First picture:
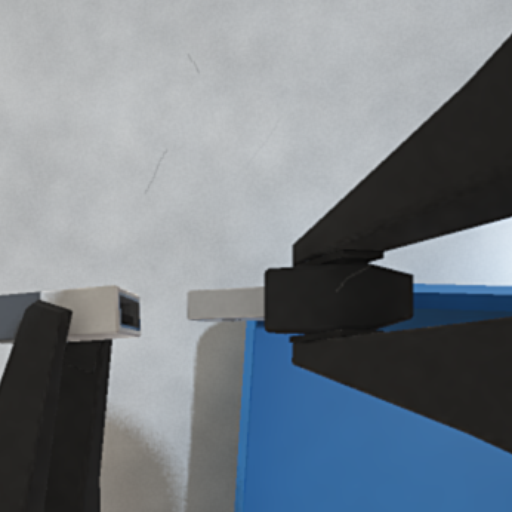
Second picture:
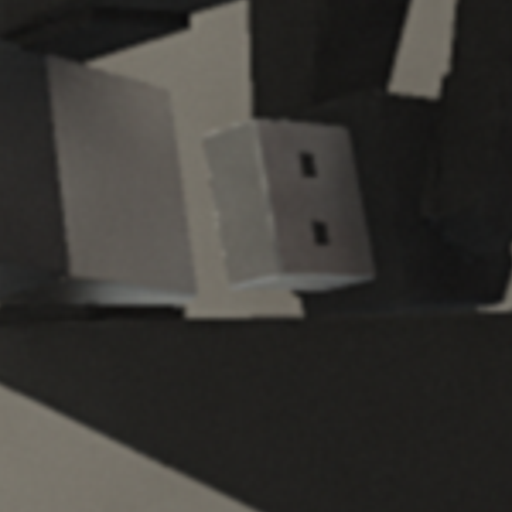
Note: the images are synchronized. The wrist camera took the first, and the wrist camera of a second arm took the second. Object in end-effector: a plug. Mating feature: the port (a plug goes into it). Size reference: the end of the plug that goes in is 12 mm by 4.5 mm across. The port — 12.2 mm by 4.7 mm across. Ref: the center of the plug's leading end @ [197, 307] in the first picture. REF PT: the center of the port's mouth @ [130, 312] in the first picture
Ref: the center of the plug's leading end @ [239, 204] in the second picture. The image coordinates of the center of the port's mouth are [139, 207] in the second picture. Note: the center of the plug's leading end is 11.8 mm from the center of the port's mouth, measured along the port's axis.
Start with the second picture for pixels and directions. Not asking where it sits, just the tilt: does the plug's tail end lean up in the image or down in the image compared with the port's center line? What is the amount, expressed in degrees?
Up, 7°
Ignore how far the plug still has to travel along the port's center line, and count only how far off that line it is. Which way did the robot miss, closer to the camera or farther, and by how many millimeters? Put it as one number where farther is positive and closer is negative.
+0.9 mm
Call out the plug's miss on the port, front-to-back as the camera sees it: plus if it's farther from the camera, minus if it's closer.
+0.9 mm
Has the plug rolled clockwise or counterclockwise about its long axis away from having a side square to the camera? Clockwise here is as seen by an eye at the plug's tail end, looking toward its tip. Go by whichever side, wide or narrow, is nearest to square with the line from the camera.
Clockwise
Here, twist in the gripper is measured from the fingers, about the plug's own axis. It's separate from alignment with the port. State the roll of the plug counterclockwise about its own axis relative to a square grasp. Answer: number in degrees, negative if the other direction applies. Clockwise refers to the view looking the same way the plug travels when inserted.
+3
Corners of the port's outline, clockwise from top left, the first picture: [119, 294], [138, 302], [139, 328], [120, 324]
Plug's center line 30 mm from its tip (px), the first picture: [402, 298]
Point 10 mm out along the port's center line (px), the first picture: [188, 308]
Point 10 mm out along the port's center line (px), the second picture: [226, 227]
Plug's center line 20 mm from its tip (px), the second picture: [394, 212]
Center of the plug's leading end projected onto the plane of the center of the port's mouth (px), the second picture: [136, 179]
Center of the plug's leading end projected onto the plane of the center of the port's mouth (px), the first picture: [126, 312]
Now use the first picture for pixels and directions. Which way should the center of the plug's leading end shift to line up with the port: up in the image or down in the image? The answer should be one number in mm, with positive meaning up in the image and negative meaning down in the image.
-0.1
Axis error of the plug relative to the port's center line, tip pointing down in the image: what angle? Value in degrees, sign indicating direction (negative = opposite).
-2
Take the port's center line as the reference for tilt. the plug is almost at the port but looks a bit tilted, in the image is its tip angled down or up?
its tip is angled up.
